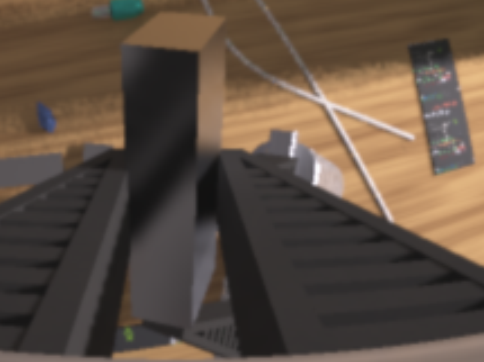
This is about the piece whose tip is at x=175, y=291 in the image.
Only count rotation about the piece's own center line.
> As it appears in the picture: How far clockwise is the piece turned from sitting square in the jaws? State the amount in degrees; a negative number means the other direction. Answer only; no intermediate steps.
+16
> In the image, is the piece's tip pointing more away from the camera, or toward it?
away
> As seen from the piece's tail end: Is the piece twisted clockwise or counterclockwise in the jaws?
clockwise
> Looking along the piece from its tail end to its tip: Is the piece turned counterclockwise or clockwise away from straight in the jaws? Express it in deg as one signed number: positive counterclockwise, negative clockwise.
-16
